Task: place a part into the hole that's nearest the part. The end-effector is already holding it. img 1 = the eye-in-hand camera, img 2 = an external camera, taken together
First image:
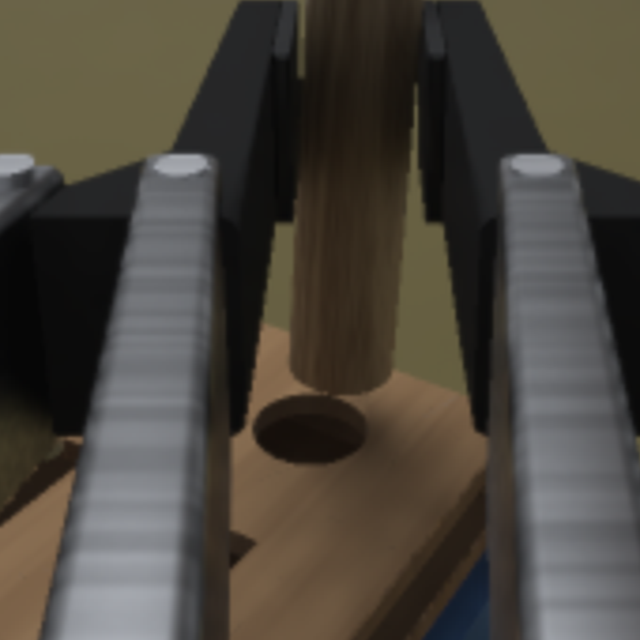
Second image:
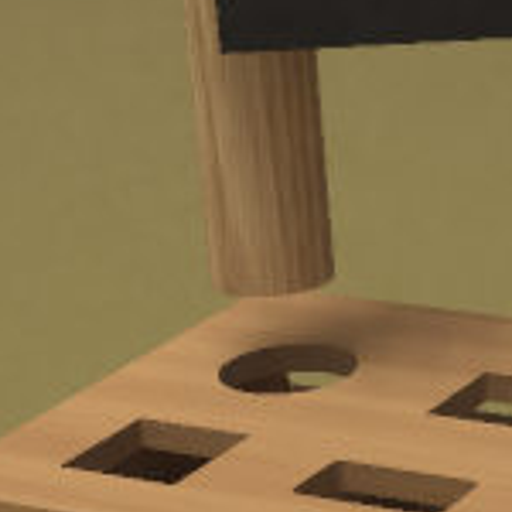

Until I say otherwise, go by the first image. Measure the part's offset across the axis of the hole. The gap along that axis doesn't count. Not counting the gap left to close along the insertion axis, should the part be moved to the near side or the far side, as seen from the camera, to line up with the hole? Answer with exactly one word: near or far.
near
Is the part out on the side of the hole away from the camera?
Yes
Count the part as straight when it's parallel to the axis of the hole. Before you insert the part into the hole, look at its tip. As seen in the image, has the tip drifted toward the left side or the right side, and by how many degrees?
The left side, 2 degrees
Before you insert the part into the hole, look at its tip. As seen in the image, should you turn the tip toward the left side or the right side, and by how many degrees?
The right side, 2 degrees
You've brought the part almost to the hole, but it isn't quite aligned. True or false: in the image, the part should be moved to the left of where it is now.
True
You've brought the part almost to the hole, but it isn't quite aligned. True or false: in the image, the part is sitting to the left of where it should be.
False
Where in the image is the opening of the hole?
x=310, y=427
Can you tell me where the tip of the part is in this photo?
x=340, y=364
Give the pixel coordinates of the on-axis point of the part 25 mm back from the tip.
x=350, y=215
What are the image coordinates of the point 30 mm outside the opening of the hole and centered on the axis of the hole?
x=313, y=253
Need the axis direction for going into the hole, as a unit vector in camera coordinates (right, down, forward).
[-0.03, 0.93, 0.36]
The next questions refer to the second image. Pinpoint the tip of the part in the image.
x=272, y=278
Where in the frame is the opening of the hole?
x=288, y=368
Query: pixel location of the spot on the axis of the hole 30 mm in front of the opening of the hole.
x=267, y=139
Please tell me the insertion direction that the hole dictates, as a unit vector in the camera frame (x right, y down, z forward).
[0.05, 0.95, 0.32]
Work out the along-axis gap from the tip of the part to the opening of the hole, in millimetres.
11 mm
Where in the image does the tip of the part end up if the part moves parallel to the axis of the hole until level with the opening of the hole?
x=279, y=357
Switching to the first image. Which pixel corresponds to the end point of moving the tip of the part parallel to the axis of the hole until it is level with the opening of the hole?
x=339, y=423
